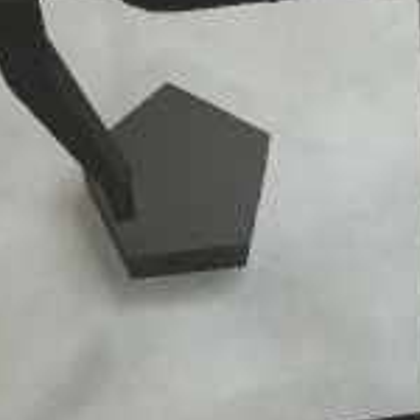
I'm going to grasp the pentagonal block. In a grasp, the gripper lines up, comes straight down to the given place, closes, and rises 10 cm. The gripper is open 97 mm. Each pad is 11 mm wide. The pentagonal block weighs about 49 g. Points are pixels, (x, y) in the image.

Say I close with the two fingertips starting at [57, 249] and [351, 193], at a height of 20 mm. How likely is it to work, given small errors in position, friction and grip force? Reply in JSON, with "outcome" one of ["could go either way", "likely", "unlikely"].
{"outcome": "could go either way"}
